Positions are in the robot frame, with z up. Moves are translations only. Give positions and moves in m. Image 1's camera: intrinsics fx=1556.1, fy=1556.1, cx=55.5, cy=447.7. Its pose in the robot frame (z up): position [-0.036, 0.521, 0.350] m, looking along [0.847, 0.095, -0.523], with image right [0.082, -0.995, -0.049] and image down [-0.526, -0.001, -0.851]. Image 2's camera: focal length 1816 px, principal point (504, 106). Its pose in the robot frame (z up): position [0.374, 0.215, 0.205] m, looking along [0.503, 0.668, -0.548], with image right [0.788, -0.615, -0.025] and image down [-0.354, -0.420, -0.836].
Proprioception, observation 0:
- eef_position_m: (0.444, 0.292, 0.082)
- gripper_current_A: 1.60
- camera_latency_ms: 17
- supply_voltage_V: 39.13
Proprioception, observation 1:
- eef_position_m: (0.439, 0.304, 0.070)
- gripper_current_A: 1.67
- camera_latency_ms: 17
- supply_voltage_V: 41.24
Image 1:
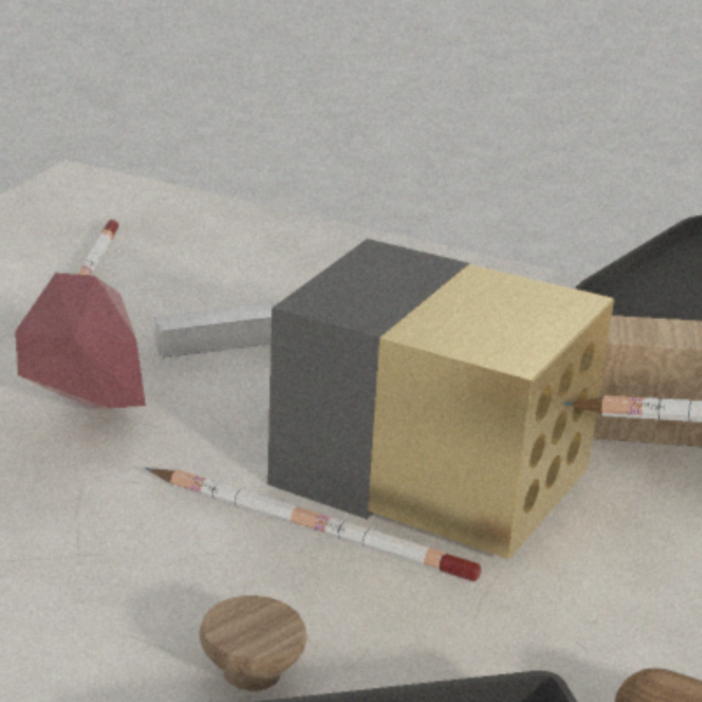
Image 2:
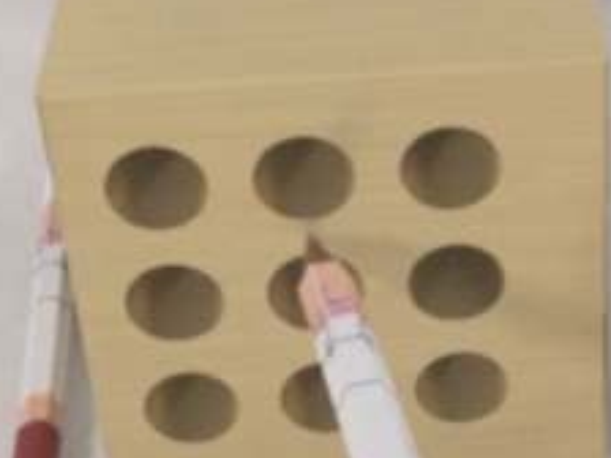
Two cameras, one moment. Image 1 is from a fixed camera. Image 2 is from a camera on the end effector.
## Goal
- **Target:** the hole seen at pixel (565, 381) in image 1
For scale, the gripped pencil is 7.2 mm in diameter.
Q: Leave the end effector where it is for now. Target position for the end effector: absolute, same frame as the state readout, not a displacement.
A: (0.439, 0.304, 0.070)
